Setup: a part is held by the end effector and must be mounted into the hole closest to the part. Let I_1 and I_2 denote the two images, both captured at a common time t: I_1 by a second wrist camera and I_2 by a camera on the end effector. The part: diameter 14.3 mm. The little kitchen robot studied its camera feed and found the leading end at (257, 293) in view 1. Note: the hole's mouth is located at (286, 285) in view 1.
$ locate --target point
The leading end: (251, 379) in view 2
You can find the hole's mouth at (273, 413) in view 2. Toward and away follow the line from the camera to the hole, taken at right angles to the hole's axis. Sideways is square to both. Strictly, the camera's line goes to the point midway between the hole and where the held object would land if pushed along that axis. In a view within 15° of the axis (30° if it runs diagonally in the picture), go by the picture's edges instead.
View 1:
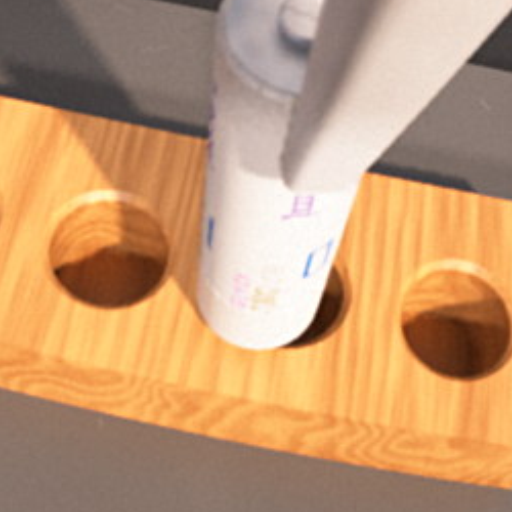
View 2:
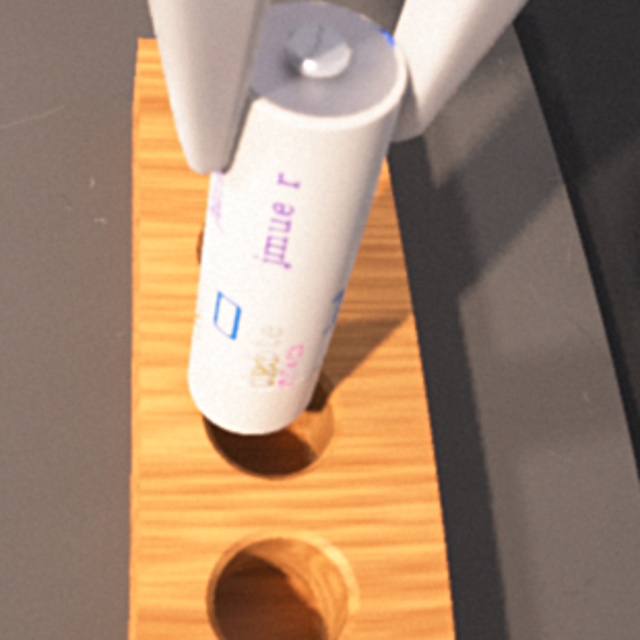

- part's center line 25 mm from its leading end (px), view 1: (278, 188)
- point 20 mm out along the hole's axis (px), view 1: (319, 201)
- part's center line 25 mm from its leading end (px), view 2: (279, 250)
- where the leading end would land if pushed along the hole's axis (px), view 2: (248, 386)
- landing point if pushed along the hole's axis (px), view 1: (254, 300)
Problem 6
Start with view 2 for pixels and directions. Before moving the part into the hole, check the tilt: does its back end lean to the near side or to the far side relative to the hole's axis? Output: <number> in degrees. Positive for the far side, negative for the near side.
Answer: 2.2
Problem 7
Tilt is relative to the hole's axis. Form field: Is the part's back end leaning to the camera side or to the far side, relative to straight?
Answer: The back end leans 2.2° to the far side.
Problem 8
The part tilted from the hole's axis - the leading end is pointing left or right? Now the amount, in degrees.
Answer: 3.7° right
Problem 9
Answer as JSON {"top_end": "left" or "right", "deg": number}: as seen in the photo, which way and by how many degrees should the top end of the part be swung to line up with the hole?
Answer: {"top_end": "right", "deg": 3.7}
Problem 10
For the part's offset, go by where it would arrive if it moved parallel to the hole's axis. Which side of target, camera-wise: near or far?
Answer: Far.
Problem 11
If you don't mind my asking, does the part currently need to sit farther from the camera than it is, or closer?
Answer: closer
